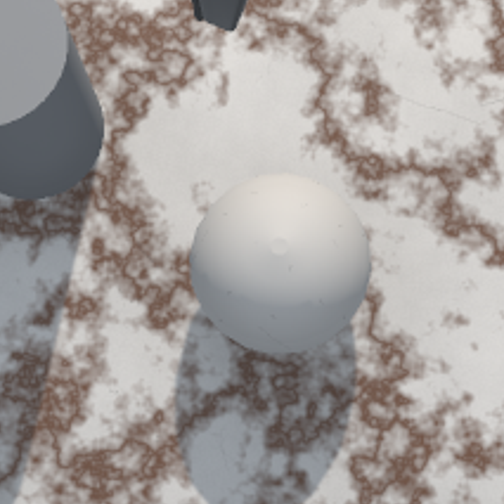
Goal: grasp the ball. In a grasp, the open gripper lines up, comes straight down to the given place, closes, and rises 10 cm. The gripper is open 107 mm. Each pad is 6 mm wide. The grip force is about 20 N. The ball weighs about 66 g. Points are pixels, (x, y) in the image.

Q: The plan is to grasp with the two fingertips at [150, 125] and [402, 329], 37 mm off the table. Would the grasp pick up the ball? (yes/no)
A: yes
